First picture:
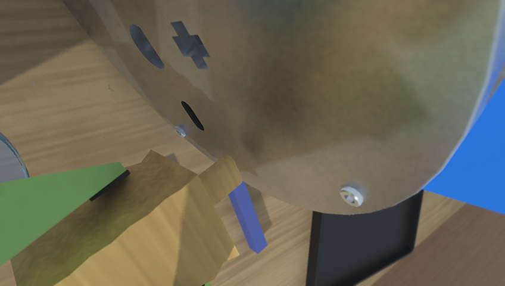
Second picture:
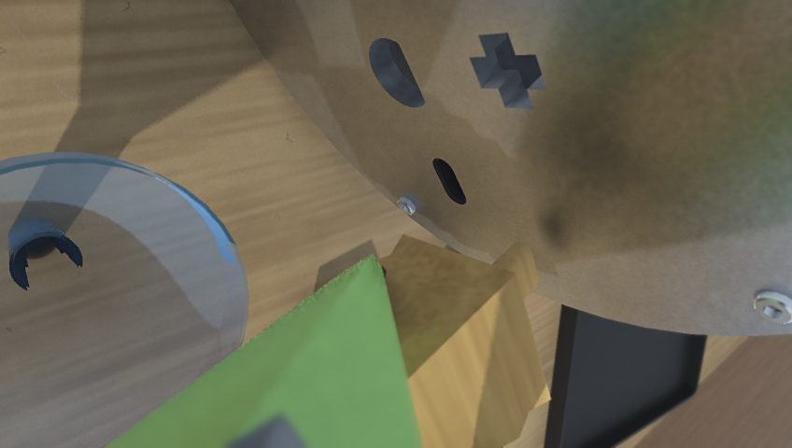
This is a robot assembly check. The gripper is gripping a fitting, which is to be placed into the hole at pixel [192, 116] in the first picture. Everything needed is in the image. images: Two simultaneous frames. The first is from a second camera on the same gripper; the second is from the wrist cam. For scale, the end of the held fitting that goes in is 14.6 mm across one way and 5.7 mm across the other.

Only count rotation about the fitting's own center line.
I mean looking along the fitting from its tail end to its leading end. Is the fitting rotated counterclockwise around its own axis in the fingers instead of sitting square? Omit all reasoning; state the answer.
No
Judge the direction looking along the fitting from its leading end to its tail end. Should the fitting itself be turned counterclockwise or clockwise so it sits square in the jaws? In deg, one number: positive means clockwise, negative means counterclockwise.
+24
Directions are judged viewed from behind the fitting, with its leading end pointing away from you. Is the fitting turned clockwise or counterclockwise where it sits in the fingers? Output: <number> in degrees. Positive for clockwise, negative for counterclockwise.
+24
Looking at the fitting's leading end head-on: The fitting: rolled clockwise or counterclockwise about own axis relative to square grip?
Counterclockwise
